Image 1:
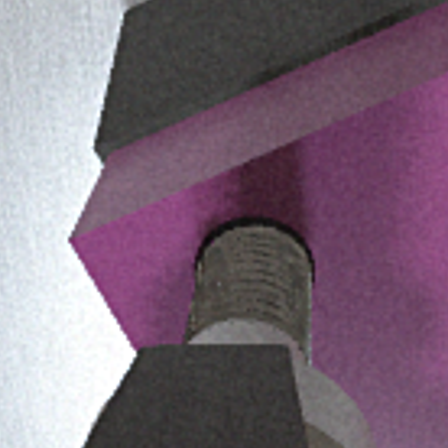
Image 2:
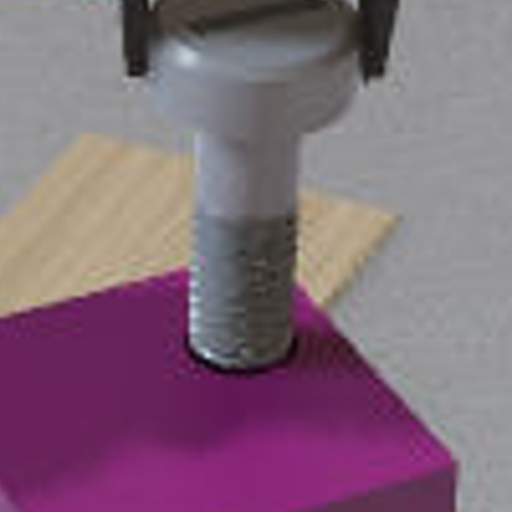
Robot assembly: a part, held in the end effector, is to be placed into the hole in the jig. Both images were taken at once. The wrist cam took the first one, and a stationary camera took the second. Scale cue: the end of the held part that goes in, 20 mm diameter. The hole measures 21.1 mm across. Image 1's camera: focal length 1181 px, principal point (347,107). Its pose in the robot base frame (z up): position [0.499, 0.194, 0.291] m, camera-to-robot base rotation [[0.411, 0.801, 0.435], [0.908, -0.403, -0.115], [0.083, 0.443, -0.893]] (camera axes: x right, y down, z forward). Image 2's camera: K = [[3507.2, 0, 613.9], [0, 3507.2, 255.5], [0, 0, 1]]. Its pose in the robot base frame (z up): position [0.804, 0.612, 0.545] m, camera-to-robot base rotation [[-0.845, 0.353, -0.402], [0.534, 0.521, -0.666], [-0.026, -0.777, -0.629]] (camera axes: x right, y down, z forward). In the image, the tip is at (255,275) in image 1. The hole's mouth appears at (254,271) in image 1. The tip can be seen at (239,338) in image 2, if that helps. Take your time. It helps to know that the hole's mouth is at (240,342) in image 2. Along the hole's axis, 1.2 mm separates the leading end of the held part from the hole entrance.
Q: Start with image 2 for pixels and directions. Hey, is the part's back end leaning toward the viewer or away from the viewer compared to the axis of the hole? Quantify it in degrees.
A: 0°
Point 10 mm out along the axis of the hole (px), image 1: (251,298)
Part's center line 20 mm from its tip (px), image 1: (248,333)
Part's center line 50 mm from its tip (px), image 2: (250,113)
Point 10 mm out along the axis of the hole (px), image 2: (242,299)
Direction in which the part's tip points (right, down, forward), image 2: [-0.10, 0.82, 0.56]
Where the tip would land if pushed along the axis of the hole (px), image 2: (239,343)
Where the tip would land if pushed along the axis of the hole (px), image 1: (255,272)
